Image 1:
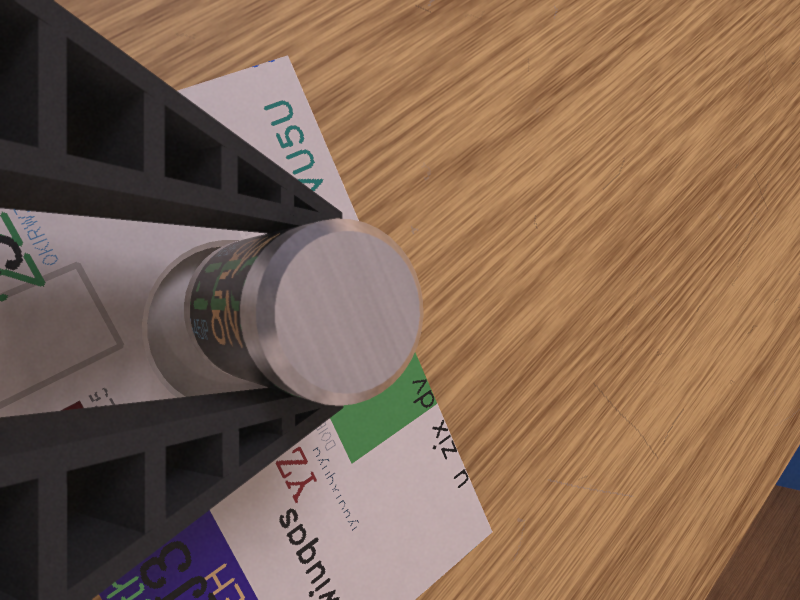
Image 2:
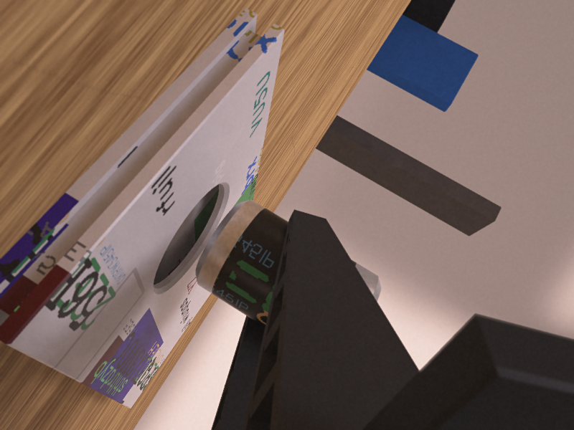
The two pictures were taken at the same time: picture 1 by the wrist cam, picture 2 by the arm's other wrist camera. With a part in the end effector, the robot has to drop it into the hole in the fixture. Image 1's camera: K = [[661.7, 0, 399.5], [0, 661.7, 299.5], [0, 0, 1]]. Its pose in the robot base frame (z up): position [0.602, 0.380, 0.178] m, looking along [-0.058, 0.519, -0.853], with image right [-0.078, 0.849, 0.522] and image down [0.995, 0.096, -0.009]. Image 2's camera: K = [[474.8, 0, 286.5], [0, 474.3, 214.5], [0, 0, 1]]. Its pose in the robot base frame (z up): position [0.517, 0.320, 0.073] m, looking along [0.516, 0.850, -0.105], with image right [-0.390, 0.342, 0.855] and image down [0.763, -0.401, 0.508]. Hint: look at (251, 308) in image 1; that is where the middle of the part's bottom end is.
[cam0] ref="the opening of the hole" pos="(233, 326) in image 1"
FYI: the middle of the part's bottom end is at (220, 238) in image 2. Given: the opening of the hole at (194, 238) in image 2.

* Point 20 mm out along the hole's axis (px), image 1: (266, 329)
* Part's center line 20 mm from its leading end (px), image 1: (288, 310)
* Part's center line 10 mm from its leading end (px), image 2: (250, 257)
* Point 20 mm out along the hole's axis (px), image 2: (253, 274)
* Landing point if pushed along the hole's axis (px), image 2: (199, 226)
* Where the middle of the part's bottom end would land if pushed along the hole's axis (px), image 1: (240, 308)
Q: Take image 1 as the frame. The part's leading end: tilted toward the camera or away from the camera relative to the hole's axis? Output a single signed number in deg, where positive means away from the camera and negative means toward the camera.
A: 0
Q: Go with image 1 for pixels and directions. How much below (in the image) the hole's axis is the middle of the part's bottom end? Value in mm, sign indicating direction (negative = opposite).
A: -3.9
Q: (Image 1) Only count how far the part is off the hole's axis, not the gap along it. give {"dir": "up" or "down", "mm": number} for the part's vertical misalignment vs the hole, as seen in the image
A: {"dir": "up", "mm": 3.9}
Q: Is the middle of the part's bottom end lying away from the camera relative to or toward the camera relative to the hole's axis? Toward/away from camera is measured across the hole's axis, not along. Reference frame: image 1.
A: Away
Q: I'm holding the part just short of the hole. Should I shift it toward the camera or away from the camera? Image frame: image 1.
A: I should shift it toward the camera.
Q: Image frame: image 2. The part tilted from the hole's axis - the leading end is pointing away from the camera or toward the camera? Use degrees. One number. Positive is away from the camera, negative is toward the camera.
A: 0
